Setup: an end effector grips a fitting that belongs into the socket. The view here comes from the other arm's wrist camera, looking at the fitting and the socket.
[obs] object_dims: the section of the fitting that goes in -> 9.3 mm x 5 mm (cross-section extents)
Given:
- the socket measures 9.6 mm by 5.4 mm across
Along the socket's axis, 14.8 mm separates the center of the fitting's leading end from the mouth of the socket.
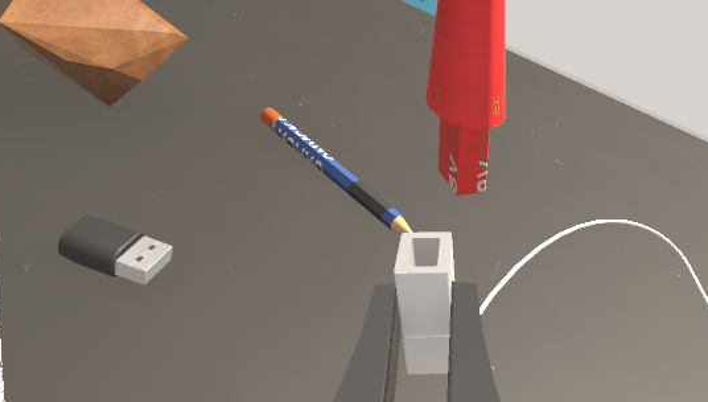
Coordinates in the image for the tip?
(461, 181)
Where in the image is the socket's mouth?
(423, 251)
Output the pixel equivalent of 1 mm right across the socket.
5.6
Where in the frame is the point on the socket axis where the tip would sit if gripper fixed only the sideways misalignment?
(416, 176)
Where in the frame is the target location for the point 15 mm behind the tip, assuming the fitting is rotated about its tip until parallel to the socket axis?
(456, 90)
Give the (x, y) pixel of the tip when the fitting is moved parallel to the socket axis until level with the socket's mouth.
(465, 257)
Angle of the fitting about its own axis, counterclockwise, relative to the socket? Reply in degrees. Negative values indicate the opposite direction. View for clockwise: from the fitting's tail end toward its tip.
22
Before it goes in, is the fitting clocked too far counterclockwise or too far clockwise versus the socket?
counterclockwise
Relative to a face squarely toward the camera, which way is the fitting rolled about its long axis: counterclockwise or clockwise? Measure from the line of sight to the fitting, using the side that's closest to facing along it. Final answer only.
Counterclockwise
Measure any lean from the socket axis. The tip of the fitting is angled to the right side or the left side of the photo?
It is angled to the left side.
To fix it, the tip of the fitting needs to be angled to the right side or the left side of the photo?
It needs to be angled to the right side.
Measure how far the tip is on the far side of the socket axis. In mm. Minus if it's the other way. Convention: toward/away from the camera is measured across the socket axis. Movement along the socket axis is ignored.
-2.8
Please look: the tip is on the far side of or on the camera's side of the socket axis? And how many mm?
2.8 mm to the camera's side
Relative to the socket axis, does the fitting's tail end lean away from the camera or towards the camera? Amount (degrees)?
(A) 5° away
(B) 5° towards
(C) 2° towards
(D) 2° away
C
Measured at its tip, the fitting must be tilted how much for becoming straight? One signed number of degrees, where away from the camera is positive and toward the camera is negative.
-2°
